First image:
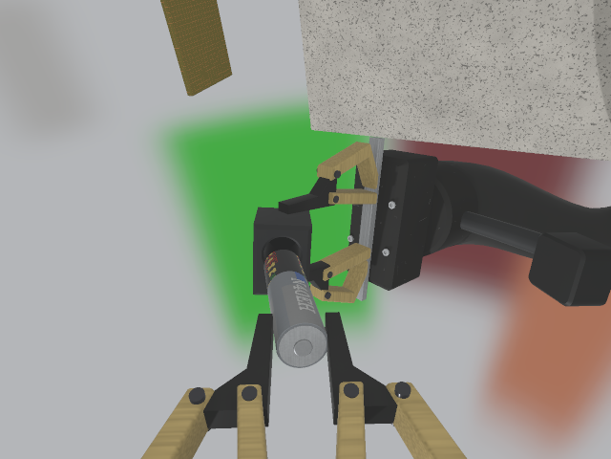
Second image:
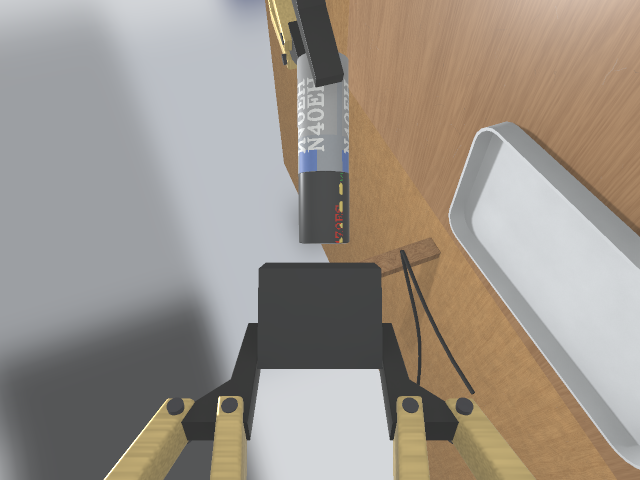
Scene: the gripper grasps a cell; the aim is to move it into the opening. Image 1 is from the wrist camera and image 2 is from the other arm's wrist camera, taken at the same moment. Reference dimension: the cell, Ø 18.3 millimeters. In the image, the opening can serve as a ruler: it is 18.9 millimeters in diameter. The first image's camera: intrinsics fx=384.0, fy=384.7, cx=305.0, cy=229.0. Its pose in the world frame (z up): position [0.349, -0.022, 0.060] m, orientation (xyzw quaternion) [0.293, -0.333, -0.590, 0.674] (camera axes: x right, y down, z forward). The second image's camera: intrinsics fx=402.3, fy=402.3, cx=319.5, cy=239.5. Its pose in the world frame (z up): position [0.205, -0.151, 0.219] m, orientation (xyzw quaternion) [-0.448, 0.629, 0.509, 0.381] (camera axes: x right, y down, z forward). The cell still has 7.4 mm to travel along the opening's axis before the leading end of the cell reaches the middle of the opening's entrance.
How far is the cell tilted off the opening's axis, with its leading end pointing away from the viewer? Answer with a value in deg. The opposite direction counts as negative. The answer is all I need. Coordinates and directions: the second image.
6.9

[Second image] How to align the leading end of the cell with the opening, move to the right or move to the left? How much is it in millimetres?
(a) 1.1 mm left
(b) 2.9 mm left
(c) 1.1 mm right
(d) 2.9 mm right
d

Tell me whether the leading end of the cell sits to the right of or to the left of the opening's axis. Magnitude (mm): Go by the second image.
2.9 mm left

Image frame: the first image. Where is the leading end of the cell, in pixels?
[282, 266]

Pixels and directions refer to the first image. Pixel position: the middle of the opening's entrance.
[282, 255]

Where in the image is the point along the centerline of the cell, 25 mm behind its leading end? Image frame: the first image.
[288, 290]

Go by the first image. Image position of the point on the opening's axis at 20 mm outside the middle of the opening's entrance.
[281, 271]

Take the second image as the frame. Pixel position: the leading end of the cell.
[324, 243]

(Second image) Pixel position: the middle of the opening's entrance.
[332, 263]

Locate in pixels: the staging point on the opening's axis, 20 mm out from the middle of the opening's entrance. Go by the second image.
[332, 208]

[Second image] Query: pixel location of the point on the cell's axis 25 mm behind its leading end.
[323, 173]

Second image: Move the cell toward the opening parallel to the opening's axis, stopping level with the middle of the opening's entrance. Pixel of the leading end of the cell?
[324, 263]

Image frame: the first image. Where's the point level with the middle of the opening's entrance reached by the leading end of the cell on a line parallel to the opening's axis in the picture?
[282, 260]
